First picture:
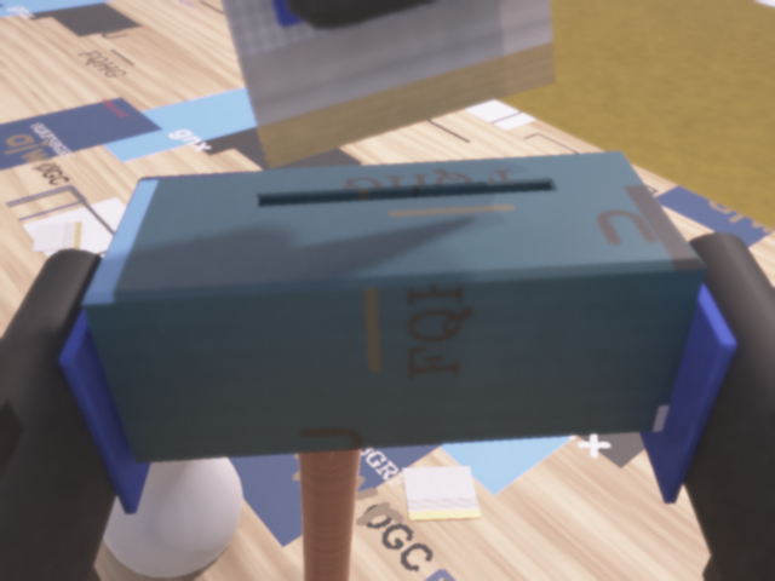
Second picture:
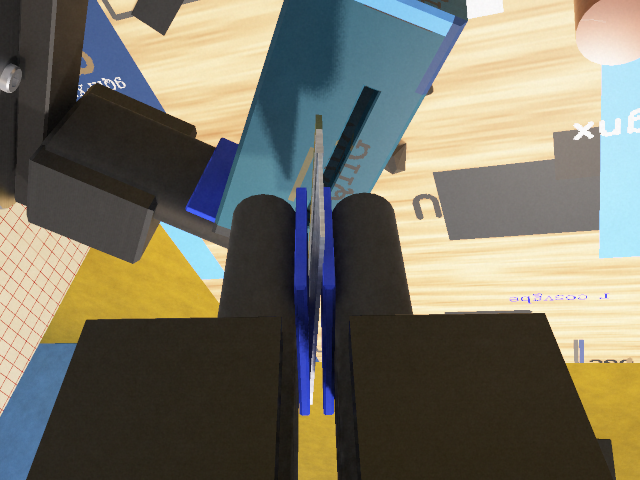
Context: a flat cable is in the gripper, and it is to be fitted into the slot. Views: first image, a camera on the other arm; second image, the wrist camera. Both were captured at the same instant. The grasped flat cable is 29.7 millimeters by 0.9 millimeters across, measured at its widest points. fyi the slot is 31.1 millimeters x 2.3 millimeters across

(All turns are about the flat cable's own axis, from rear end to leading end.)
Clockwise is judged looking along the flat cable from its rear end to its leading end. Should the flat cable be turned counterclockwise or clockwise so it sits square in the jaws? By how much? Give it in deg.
counterclockwise, 3°
